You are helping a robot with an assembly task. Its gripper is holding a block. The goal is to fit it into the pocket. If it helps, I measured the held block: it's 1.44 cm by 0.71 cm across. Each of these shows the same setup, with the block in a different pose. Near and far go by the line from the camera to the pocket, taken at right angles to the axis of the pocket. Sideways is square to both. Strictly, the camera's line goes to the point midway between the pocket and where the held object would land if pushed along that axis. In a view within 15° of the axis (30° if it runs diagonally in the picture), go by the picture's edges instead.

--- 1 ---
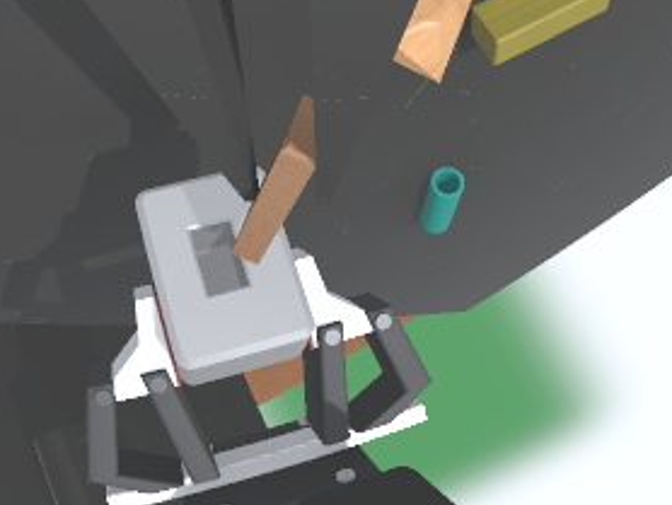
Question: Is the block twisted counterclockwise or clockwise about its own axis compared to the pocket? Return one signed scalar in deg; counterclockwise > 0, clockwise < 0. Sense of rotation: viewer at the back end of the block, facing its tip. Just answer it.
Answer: -37
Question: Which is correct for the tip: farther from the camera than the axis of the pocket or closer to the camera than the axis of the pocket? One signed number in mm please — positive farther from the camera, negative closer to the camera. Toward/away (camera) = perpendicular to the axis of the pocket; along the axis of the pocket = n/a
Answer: 3
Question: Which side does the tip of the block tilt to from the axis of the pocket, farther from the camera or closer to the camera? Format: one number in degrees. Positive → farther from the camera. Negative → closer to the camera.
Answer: -4
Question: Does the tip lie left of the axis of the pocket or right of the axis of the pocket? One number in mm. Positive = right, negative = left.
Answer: 8
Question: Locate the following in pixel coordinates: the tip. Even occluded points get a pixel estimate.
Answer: [253, 235]
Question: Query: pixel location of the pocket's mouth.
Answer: [218, 256]
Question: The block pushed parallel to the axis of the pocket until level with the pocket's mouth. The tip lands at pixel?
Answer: [251, 249]
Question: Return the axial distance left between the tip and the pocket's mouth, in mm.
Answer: 10 mm

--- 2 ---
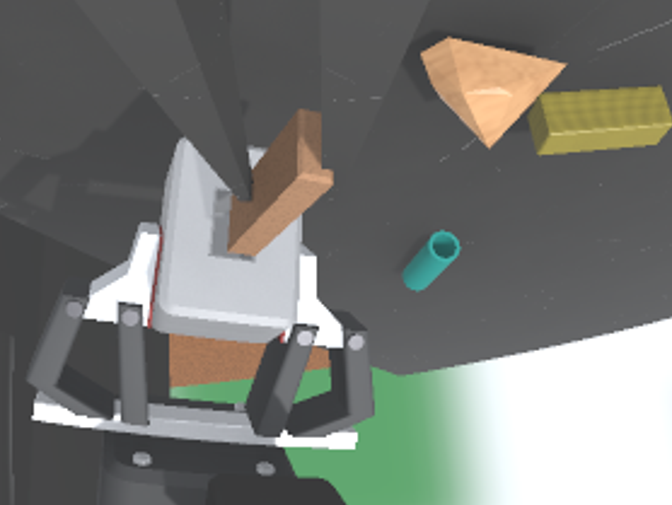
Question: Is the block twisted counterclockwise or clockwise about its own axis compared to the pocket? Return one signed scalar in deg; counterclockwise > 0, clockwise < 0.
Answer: 0
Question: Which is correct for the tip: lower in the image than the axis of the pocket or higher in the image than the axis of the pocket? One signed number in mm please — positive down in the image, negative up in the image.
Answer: 5
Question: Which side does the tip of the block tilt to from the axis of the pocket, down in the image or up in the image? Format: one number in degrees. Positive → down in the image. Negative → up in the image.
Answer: 0
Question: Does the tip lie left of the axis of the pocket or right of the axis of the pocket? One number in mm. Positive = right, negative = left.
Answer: 0
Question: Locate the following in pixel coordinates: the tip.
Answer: [242, 226]
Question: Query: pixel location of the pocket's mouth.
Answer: [235, 222]
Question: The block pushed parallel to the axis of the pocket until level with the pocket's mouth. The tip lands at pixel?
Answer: [233, 240]
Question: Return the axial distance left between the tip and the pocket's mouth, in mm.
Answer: 11 mm

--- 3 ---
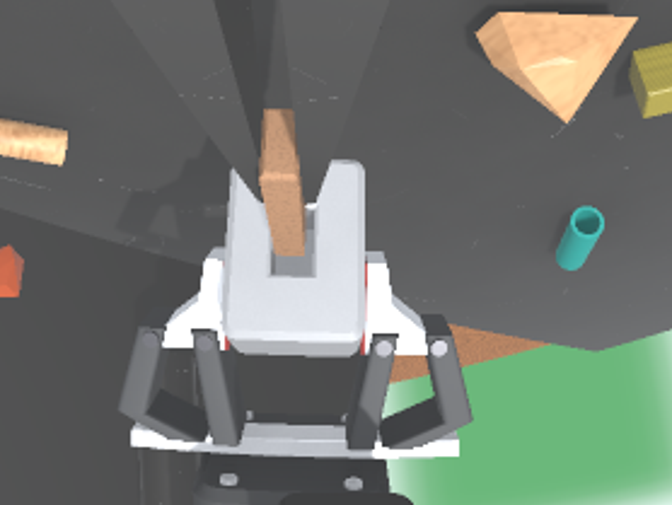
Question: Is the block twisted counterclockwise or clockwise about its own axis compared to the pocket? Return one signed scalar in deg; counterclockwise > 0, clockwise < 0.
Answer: 0
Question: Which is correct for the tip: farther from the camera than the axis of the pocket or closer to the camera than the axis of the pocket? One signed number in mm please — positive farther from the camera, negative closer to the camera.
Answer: 0
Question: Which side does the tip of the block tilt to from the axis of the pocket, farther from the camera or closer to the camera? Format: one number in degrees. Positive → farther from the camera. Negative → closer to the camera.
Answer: 0
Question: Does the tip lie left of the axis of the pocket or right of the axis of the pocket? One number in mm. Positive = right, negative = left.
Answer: 0
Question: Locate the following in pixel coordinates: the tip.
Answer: [291, 228]
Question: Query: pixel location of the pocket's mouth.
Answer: [292, 240]
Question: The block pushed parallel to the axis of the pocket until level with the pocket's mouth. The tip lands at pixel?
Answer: [292, 240]
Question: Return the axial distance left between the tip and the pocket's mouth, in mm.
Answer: 9 mm

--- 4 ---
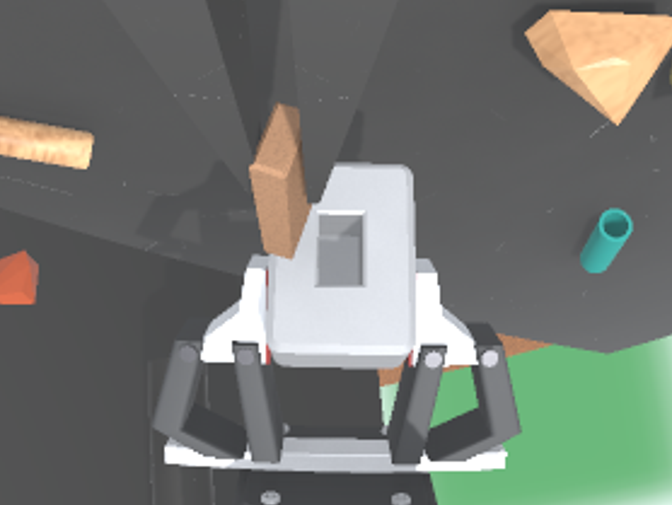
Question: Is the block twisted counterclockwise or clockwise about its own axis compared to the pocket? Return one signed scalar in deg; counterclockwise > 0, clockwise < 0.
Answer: -17
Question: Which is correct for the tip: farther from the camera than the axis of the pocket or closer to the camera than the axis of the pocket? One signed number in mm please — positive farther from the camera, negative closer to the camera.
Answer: 4
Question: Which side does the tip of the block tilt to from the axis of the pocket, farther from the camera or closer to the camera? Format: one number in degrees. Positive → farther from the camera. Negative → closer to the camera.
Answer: -1
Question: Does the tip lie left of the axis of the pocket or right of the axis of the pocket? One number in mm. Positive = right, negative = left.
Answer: -13
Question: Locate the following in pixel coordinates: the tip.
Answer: [288, 230]
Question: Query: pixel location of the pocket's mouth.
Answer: [340, 248]
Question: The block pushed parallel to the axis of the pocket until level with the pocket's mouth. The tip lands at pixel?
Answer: [288, 233]
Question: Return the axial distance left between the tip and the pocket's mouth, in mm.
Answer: 2 mm

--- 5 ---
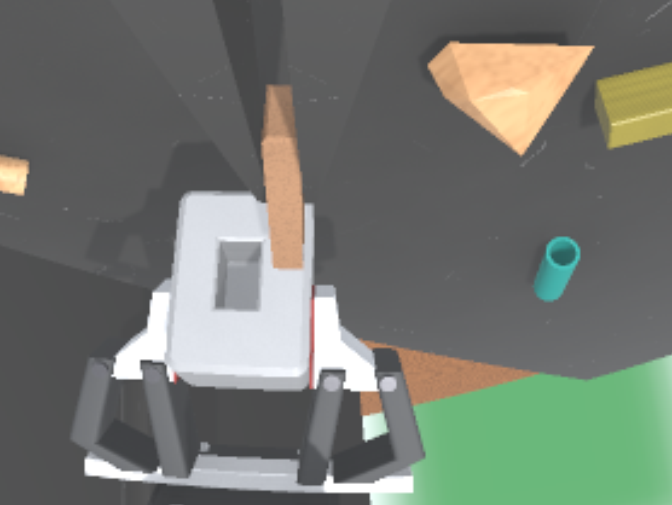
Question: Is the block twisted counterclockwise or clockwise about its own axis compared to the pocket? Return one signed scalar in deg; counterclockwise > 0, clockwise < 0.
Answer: 0
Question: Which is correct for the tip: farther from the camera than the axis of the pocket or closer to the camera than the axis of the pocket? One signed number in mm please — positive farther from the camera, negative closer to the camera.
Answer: 0
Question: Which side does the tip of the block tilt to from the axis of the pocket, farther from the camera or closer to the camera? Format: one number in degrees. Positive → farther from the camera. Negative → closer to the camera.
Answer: -10
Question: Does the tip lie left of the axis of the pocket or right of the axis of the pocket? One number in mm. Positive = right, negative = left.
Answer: 14
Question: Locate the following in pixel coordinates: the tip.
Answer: [289, 244]
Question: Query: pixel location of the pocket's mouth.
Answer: [237, 273]
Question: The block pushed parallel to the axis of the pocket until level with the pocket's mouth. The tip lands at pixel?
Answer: [291, 259]
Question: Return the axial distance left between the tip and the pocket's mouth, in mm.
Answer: 11 mm

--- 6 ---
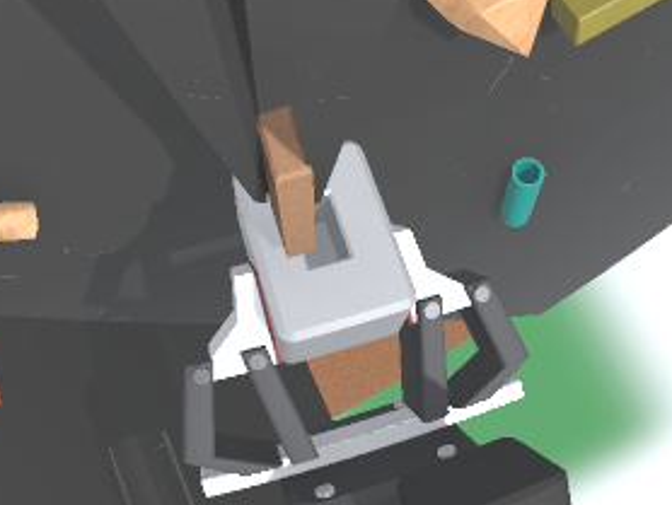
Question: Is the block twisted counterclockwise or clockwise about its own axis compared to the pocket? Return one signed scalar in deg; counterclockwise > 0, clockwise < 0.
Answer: 1
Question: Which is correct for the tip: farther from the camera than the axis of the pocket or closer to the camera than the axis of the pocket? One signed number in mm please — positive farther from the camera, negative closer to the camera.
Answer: -3
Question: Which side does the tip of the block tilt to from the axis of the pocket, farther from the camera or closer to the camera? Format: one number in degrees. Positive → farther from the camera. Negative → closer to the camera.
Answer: 5
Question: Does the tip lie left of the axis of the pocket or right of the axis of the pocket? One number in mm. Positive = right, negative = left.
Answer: -7
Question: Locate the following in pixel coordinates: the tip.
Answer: [292, 228]
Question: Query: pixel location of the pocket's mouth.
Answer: [319, 229]
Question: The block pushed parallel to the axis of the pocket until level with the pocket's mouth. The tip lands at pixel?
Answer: [292, 237]
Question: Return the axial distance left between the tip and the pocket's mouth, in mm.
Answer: 6 mm

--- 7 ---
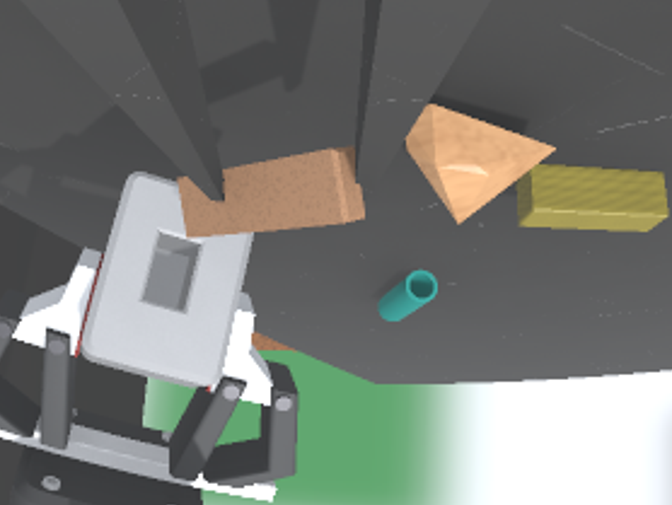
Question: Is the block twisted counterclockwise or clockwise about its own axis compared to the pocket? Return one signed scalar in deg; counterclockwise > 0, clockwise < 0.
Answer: 29
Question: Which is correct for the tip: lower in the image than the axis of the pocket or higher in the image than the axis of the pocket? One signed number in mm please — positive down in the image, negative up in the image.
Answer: -13
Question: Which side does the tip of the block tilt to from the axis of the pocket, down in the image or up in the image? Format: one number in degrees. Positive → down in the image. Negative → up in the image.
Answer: -6
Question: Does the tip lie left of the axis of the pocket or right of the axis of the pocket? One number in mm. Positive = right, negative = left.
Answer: 2
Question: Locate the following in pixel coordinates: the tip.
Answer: [191, 206]
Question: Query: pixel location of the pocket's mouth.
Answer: [172, 270]
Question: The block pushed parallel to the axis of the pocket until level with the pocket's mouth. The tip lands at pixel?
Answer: [182, 220]
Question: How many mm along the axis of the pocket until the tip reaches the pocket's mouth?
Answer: Unclear from nearly end-on: about 9 to 28 mm. A side view would help.

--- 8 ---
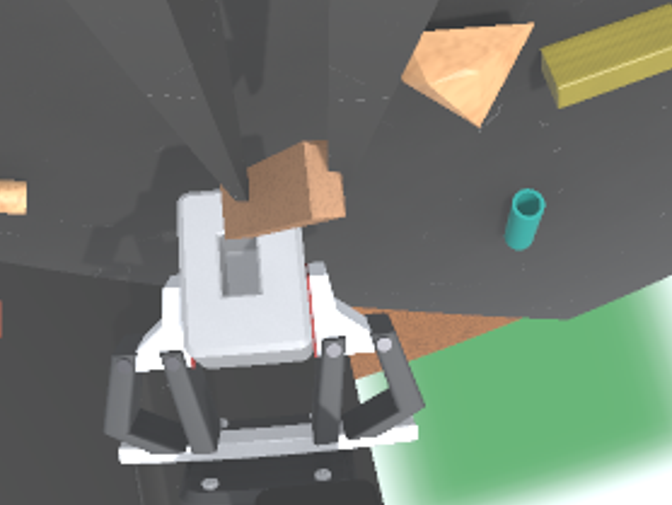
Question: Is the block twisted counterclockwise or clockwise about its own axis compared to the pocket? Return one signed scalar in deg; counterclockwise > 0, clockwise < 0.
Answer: 4
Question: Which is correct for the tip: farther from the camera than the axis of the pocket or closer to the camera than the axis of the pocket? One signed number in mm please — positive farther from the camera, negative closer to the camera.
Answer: 4
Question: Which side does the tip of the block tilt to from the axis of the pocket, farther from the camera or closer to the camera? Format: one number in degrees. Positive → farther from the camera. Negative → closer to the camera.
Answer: 21
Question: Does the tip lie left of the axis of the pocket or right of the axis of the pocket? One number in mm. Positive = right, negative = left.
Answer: 4
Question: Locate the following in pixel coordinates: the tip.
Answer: [234, 210]
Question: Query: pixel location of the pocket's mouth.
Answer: [238, 262]
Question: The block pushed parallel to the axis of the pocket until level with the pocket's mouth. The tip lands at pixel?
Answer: [247, 247]
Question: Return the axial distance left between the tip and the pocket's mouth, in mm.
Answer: 32 mm
